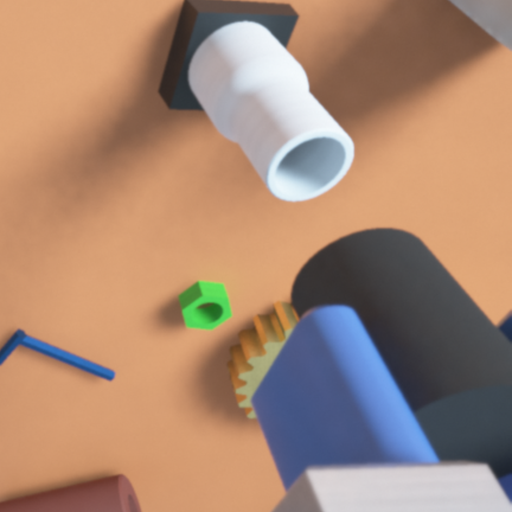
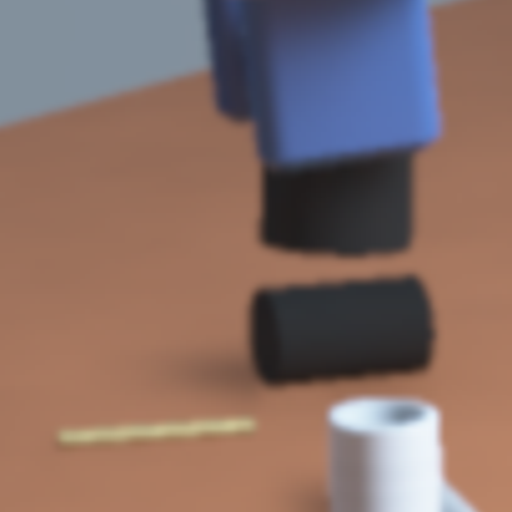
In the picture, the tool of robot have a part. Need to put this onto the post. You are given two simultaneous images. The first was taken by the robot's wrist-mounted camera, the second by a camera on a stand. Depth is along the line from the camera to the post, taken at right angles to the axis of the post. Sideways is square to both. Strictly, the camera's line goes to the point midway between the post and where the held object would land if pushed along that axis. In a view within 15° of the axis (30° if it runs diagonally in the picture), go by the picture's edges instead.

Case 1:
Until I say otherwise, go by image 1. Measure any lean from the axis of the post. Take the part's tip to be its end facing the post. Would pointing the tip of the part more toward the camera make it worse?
No
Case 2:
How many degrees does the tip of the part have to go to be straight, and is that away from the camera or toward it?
6°, toward the camera
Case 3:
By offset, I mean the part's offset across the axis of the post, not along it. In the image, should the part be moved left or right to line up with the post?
Right
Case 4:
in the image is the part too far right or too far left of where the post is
too far left
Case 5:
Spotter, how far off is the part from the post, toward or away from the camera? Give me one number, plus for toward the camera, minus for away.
-4.0 mm
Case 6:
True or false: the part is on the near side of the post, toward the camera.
False
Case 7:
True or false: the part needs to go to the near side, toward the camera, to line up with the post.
True
